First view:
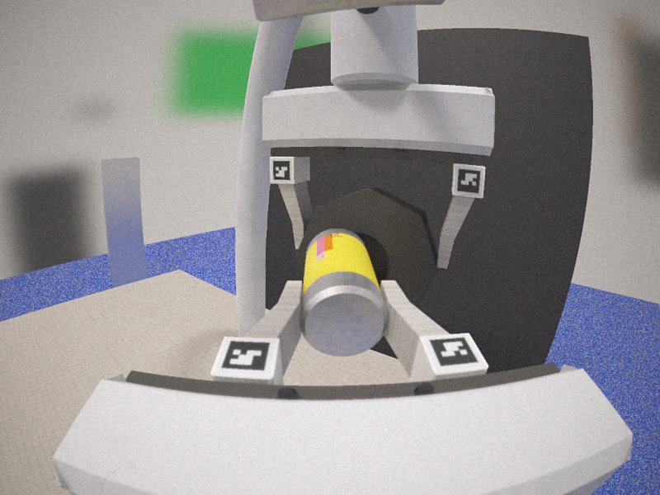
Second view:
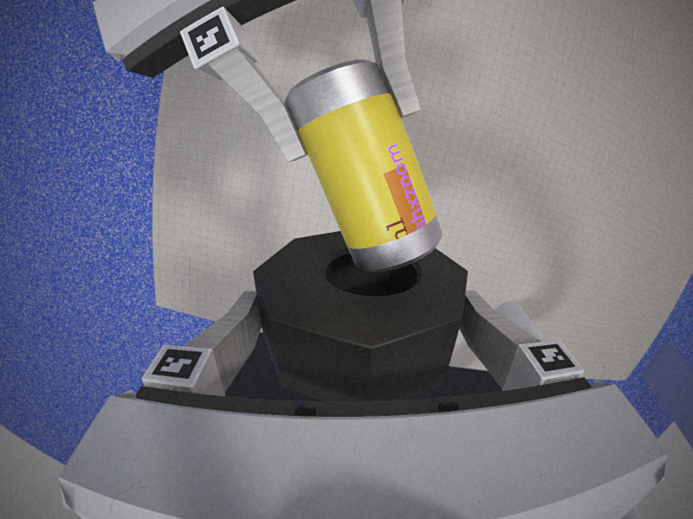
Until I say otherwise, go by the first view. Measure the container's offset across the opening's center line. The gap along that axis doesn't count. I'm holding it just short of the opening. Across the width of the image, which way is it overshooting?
To the left.

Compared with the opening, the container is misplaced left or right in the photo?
Left

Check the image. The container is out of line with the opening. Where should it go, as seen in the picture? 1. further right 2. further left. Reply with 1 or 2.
1

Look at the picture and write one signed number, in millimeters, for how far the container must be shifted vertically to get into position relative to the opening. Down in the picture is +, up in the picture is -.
+8.0 mm

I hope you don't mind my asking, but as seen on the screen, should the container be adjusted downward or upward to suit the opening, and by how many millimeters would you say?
Downward, 8.0 mm

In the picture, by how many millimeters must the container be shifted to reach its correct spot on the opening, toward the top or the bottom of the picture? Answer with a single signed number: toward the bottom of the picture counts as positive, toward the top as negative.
+8.0 mm

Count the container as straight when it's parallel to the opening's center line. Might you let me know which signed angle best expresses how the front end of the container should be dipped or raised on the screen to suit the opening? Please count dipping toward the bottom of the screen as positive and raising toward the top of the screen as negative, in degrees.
+10°

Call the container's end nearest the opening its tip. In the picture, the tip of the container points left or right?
left

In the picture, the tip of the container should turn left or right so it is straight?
right

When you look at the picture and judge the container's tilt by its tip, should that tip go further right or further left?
The tip should go further right.
